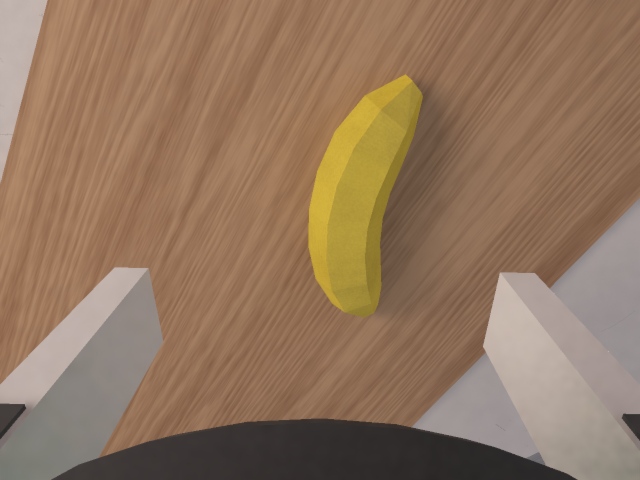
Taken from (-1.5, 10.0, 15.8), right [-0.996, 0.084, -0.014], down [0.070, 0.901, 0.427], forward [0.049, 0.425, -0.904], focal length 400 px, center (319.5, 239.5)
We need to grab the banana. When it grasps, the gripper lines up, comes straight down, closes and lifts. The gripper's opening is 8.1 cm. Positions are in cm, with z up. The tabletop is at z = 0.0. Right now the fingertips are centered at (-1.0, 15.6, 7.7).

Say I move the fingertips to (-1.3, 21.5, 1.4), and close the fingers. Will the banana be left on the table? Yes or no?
Yes
